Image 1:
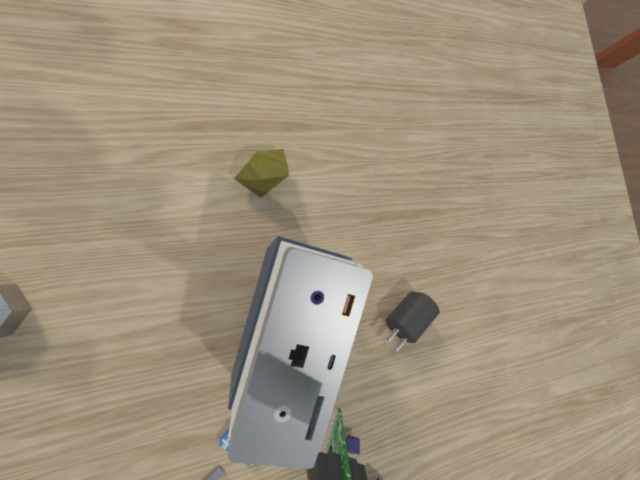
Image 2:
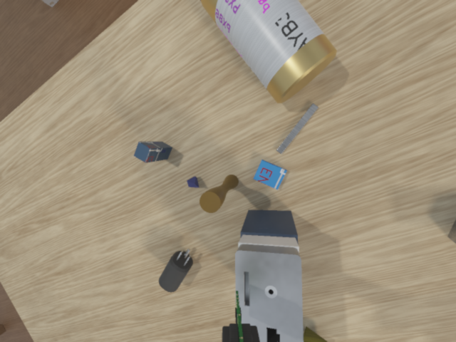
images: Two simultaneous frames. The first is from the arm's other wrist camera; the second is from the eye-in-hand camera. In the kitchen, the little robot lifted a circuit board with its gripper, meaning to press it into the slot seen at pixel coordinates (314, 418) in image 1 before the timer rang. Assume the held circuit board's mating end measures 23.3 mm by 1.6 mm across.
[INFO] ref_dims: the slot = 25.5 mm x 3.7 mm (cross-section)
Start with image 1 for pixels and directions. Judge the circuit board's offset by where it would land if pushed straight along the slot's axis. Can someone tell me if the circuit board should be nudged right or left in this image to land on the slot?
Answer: It should be nudged left.

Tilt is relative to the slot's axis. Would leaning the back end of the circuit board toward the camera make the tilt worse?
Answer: Yes

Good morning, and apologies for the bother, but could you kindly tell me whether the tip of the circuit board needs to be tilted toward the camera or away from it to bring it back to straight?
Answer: Toward

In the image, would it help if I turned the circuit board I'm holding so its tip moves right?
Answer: No

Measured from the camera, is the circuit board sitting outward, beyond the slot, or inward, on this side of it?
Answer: Inward

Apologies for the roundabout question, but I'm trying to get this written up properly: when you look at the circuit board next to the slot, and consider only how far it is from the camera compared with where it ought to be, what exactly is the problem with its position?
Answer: It's too close to the camera
